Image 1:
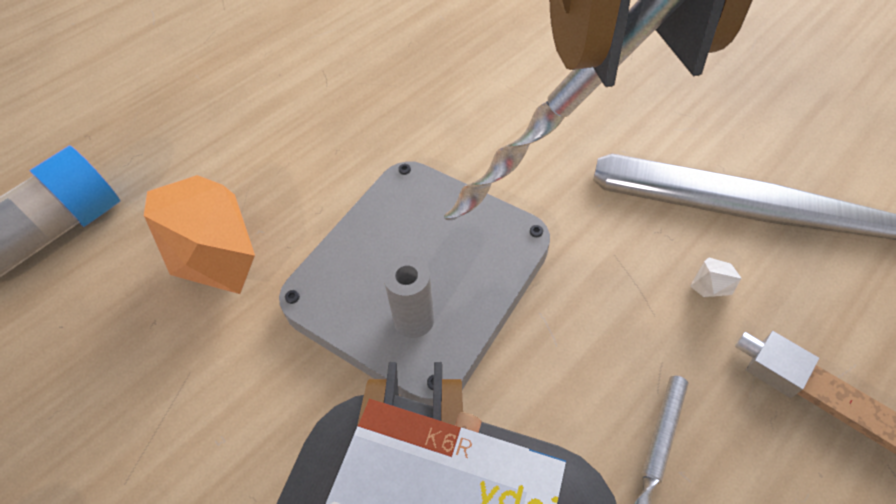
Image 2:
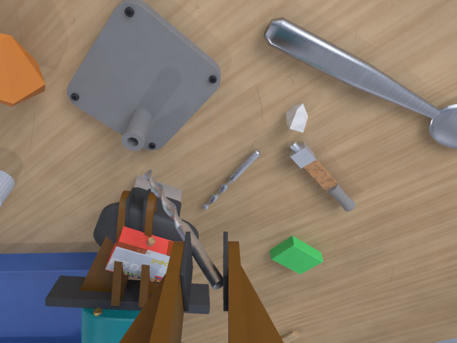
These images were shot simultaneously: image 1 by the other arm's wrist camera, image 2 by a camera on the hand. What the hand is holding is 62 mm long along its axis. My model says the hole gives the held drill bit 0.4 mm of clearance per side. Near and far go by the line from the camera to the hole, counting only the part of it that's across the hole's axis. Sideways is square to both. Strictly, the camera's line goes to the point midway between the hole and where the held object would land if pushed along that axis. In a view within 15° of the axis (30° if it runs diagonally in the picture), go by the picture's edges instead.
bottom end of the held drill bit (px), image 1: x=451, y=215
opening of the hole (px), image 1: x=406, y=275
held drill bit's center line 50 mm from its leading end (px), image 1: x=626, y=35
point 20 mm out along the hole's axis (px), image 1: x=398, y=225
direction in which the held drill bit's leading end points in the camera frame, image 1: [-0.51, 0.49, 0.70]
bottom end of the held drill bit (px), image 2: x=147, y=173
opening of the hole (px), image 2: x=132, y=142
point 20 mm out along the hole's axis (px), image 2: x=122, y=168
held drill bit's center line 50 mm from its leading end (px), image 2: x=202, y=258
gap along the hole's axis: 22.1 mm
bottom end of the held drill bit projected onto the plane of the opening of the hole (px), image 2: x=155, y=143
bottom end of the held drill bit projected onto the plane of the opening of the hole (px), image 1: x=454, y=271
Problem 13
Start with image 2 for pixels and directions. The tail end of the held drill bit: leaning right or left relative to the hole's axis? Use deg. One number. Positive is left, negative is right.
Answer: -31
